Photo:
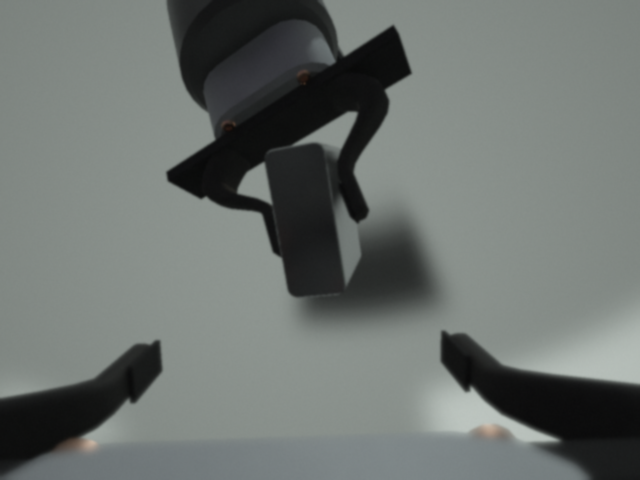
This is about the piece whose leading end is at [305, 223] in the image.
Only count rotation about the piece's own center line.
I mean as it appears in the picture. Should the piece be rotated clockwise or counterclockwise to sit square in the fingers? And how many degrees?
counterclockwise, 19 degrees

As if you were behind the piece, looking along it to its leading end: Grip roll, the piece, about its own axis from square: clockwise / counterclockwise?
counterclockwise

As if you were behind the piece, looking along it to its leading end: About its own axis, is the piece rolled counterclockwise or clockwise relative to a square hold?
counterclockwise

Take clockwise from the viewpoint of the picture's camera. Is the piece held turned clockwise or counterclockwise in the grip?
clockwise
